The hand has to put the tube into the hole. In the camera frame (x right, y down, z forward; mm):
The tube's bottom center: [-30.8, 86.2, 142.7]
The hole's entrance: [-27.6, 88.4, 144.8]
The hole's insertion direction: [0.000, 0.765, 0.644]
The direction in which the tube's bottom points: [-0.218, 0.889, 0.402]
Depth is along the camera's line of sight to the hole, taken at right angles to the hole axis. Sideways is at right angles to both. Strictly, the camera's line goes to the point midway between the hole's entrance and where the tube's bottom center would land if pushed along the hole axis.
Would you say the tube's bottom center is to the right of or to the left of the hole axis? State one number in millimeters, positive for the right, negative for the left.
-3

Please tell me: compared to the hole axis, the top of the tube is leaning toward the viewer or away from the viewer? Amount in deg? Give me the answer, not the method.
8° away

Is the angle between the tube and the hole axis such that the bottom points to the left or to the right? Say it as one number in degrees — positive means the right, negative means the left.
-19
